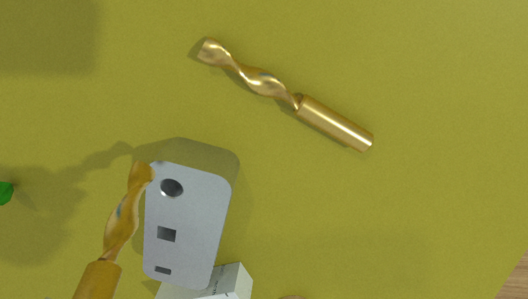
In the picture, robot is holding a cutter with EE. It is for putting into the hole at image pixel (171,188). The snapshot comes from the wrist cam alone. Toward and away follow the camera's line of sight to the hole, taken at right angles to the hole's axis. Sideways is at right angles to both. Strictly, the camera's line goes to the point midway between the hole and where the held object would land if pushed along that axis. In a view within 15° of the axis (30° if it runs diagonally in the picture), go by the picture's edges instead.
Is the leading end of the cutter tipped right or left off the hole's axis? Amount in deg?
Left, 12 deg

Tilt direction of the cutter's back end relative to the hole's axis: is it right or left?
Right

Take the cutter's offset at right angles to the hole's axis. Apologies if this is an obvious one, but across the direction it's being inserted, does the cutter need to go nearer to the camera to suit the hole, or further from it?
further

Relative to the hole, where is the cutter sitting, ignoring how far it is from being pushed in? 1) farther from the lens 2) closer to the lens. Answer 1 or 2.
2
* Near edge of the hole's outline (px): (176, 181)
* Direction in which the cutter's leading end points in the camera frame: [-0.06, -0.62, 0.78]
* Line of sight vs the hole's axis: 45 deg
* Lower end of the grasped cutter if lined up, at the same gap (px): (167, 195)
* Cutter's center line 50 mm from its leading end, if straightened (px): (85, 242)
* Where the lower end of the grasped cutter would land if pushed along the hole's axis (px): (150, 161)
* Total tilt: 12 deg
